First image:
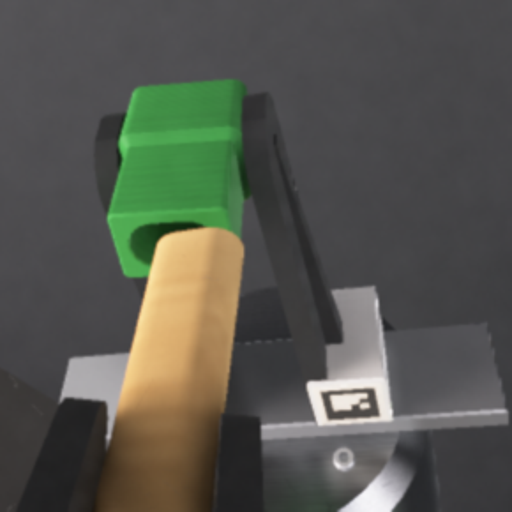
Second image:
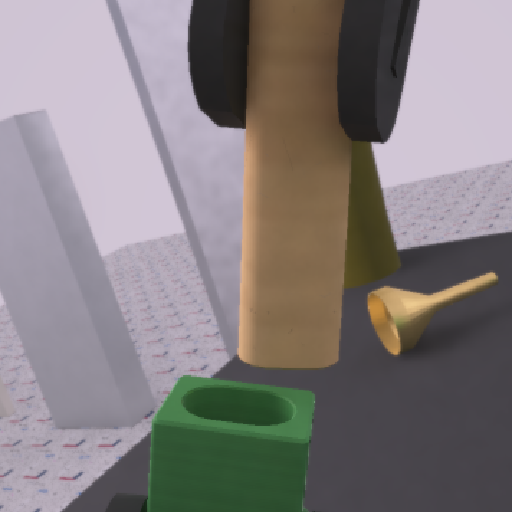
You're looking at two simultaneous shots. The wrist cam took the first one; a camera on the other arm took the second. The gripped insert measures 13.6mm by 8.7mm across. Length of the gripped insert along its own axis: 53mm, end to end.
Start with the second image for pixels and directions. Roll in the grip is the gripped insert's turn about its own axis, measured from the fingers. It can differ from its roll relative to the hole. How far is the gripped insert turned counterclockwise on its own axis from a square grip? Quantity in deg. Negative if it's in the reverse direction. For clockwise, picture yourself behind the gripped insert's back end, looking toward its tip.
22
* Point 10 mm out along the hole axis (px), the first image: (165, 293)
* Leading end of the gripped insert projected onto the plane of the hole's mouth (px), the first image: (203, 223)
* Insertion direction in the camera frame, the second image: [-0.09, 0.98, 0.19]

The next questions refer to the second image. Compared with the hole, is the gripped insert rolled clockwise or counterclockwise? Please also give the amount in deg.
10° counterclockwise

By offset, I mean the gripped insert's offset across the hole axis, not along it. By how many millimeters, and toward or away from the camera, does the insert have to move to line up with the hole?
3.9 mm toward the camera.

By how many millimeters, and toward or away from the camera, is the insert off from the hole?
3.9 mm away from the camera.
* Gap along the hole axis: 5.5 mm

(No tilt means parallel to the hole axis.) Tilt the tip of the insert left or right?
Left

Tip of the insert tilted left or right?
Right
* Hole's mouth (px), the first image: (173, 245)
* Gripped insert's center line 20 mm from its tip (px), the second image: (295, 211)
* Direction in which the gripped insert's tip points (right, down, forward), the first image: [0.11, -0.57, 0.81]
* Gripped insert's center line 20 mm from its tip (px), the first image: (179, 360)
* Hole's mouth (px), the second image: (239, 404)
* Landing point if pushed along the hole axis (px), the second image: (284, 395)
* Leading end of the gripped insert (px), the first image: (200, 248)
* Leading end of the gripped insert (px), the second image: (288, 357)

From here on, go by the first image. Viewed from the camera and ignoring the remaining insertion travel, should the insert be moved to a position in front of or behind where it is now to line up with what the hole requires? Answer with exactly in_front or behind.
behind
